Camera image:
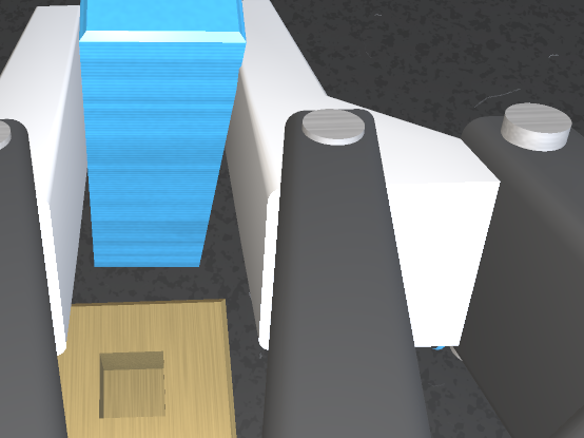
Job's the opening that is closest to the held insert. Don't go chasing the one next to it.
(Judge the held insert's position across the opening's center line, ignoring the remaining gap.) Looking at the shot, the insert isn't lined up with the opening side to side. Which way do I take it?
Left
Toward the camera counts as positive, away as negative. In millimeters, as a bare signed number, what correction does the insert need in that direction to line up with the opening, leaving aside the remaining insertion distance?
-1
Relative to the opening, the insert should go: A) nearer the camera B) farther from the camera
B
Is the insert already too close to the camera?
Yes
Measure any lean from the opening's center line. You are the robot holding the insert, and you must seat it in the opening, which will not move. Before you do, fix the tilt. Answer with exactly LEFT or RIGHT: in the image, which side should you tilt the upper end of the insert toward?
LEFT
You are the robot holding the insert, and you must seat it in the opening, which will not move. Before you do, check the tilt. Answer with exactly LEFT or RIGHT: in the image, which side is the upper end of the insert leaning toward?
RIGHT
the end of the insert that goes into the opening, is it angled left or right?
left
